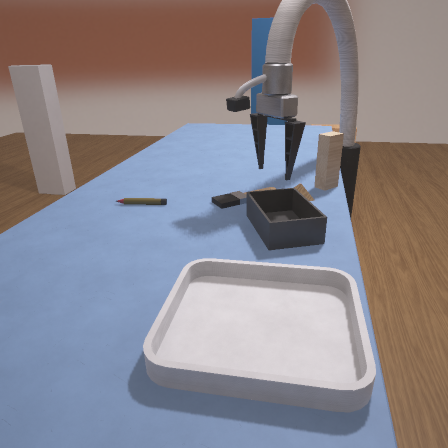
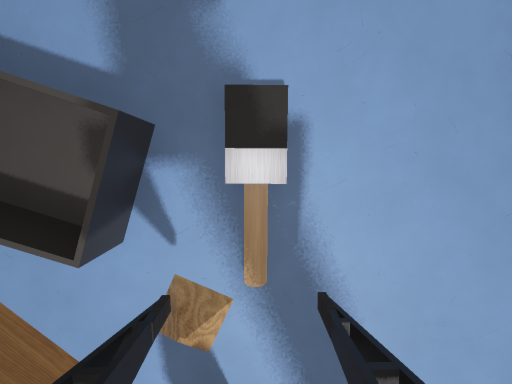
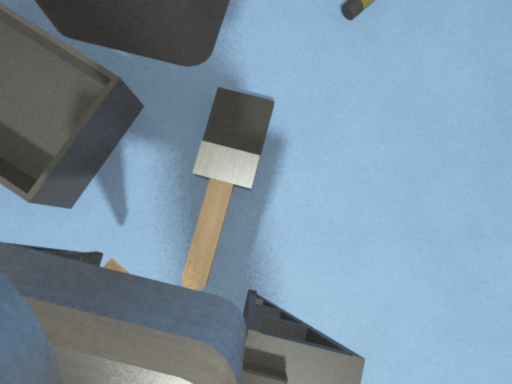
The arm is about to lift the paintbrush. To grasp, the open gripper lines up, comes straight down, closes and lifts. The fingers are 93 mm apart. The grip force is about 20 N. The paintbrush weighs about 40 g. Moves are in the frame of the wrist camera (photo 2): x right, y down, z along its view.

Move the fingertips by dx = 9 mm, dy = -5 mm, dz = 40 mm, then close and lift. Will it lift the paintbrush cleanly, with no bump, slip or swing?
Yes.

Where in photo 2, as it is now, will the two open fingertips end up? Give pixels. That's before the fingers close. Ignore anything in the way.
(200, 273) and (316, 271)
